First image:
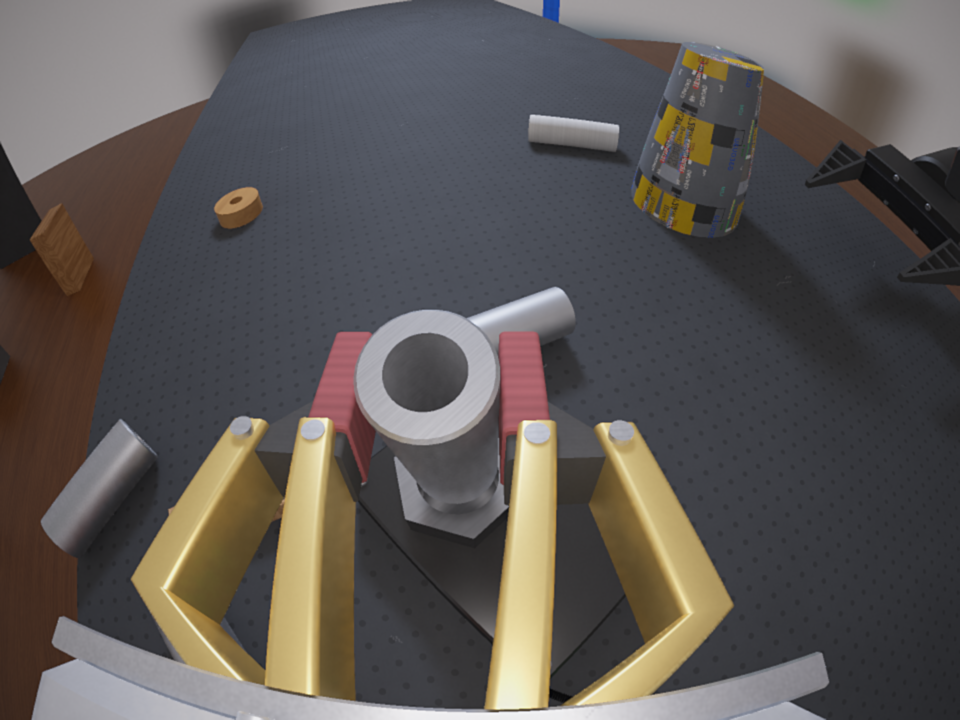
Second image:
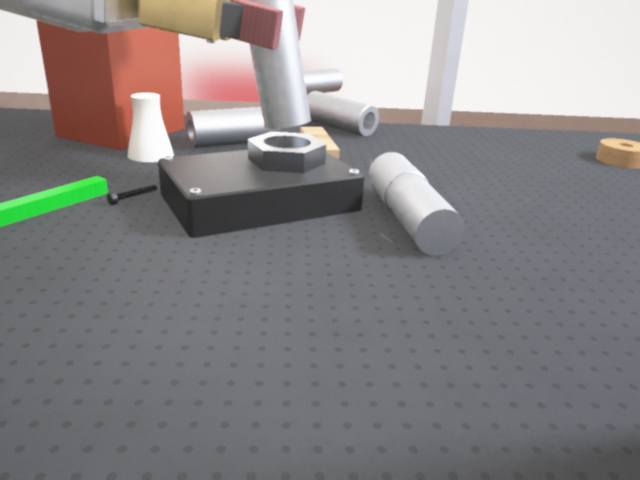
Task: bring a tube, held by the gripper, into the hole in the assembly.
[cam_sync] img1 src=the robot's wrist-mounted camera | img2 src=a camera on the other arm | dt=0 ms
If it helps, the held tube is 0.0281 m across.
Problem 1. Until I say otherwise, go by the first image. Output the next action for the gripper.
Swing the tube's tail end 3° to the right and 12° further from the camera, pivoting on its leading end. Then slide it straight in.
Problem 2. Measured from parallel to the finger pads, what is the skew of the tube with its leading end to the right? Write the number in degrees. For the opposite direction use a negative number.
1
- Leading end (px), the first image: (455, 461)
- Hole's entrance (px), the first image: (457, 475)
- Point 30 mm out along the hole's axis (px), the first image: (451, 433)
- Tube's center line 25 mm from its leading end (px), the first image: (447, 440)
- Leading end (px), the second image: (287, 123)
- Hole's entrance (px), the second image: (287, 141)
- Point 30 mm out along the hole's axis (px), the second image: (288, 91)
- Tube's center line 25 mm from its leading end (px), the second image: (280, 80)
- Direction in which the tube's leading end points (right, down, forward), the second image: [0.14, 0.92, 0.37]
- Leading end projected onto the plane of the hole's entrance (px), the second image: (287, 141)
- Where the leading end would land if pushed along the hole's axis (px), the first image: (457, 475)
